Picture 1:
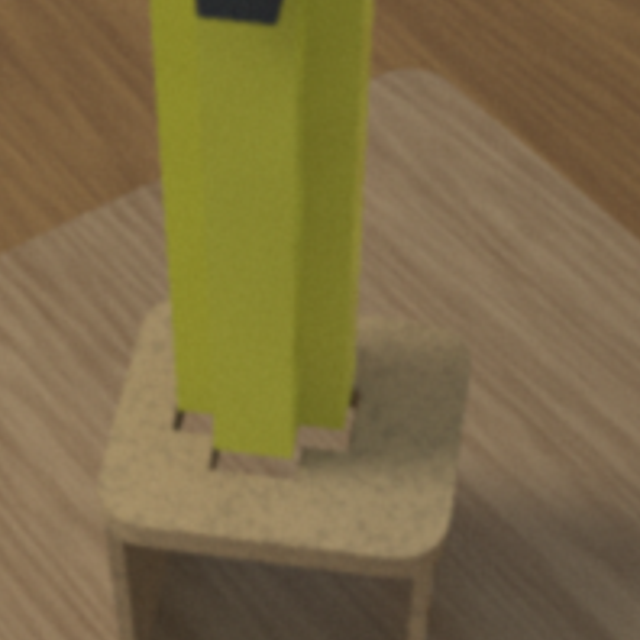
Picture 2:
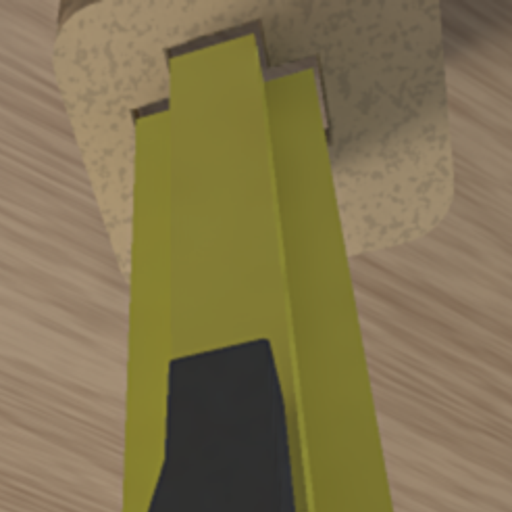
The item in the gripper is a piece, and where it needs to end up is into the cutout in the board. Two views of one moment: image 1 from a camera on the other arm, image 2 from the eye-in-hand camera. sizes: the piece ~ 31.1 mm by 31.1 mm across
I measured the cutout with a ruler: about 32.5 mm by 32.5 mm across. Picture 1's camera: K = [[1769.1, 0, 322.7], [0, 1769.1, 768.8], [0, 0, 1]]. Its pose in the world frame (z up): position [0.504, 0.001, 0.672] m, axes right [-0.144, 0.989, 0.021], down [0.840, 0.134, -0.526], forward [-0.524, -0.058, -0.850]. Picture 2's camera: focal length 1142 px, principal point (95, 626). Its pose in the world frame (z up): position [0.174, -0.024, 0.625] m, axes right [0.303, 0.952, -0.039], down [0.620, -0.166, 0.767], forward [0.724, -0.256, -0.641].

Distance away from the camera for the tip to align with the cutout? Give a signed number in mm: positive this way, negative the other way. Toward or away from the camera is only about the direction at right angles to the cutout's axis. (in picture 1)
-0.7
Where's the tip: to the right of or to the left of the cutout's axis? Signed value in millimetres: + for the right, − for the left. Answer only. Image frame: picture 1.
-0.1
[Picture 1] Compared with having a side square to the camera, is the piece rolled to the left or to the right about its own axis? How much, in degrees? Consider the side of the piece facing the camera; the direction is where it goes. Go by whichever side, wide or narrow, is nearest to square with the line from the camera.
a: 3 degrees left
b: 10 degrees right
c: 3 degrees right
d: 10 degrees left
d
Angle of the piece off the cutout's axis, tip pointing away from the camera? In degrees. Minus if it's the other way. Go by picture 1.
0
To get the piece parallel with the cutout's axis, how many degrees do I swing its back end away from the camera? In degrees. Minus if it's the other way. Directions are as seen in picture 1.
0
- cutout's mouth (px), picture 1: (267, 407)
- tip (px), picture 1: (266, 392)
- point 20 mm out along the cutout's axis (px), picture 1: (266, 329)
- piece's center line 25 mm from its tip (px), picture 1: (266, 290)
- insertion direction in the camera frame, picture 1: [-0.02, 0.53, 0.85]
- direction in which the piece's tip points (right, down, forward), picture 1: [-0.02, 0.53, 0.85]
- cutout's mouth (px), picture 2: (232, 126)
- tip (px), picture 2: (231, 133)
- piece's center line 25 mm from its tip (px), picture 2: (237, 208)
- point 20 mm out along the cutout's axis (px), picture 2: (237, 185)
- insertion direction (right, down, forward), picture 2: [0.04, -0.77, 0.64]
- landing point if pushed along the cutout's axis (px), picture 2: (230, 123)
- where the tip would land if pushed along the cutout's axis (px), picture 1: (266, 405)
